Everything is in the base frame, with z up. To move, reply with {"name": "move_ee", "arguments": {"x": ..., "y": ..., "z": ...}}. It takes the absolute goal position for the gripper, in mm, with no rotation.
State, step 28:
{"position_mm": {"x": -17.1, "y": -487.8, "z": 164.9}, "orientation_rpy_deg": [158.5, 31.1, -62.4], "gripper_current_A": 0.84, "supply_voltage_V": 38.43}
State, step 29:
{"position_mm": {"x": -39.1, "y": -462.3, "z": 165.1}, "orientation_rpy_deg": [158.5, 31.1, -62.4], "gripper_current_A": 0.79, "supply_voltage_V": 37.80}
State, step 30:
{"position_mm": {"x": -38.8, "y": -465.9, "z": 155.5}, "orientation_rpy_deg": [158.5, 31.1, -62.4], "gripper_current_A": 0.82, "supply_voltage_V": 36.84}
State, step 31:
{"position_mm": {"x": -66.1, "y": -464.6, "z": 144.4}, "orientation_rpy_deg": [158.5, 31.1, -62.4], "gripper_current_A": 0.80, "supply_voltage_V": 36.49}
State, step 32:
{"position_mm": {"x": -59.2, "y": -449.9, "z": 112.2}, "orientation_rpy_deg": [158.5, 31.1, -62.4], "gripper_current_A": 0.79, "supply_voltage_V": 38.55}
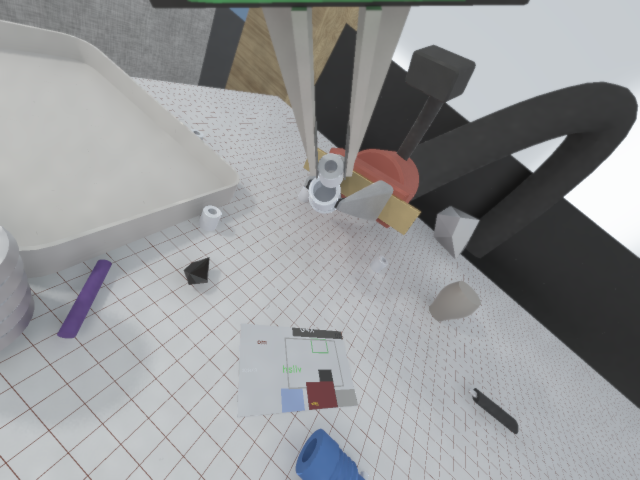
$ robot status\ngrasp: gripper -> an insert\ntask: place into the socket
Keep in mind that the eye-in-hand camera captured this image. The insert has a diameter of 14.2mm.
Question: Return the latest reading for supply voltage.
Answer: 38.55 V
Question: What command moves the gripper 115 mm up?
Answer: {"name": "move_ee", "arguments": {"x": -59.2, "y": -449.9, "z": 227.2}}
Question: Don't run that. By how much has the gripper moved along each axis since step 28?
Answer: {"x": -42.1, "y": 37.9, "z": -52.7}
